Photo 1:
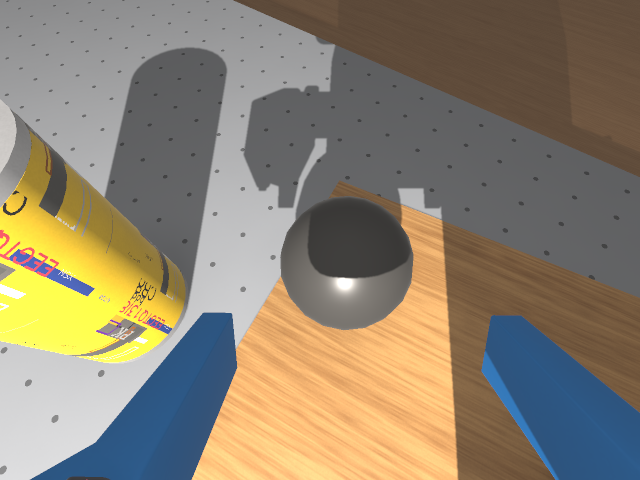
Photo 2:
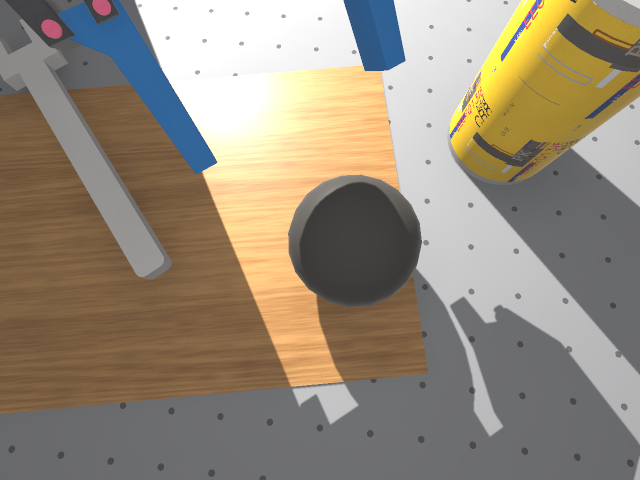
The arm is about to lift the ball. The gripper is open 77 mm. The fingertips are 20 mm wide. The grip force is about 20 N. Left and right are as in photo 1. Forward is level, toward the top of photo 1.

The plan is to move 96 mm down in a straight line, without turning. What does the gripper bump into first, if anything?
The table
